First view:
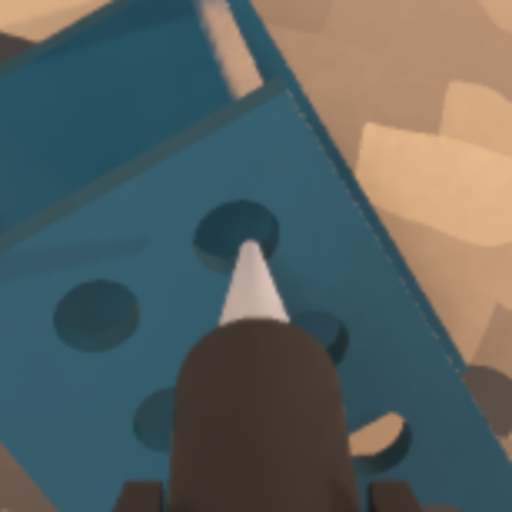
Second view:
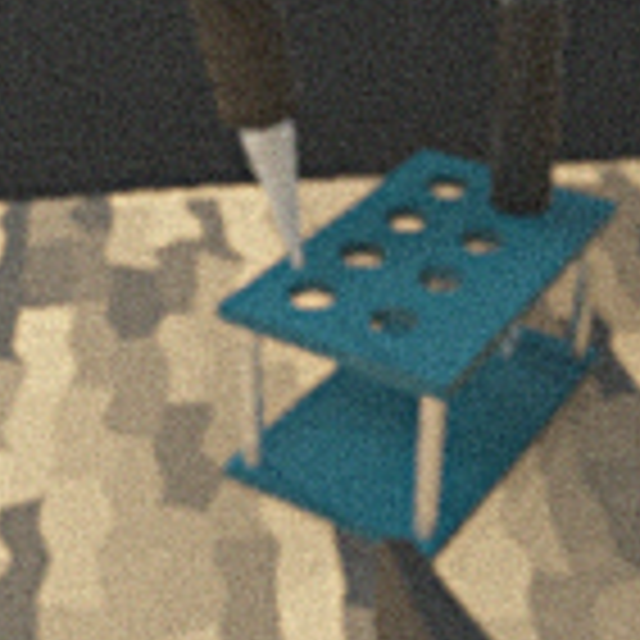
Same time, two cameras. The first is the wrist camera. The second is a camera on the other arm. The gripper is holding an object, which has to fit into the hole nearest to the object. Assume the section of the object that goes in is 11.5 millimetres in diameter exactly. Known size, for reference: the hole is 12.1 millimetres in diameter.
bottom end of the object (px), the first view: (250, 248)
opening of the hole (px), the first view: (236, 238)
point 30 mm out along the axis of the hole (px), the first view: (285, 371)
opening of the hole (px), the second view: (313, 292)
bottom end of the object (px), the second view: (298, 264)
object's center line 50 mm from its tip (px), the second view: (259, 96)
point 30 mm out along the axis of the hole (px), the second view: (312, 176)
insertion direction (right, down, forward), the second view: [0.07, 0.88, 0.47]
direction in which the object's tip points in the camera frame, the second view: [0.25, 0.70, 0.68]
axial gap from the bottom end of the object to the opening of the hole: 8.4 mm
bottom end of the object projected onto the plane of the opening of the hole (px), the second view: (299, 296)
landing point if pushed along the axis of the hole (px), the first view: (237, 215)
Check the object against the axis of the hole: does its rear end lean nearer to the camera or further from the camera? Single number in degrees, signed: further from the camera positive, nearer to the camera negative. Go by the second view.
-17
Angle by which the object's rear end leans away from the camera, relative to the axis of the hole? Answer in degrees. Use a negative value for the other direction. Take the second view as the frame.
-17
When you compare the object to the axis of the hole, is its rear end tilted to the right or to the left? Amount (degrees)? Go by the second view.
left, 8 deg
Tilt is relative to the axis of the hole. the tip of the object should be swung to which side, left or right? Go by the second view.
left
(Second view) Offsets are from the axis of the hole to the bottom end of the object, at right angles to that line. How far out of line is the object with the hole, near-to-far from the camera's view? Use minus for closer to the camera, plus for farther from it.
-1.7 mm
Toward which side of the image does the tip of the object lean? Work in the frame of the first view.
Right
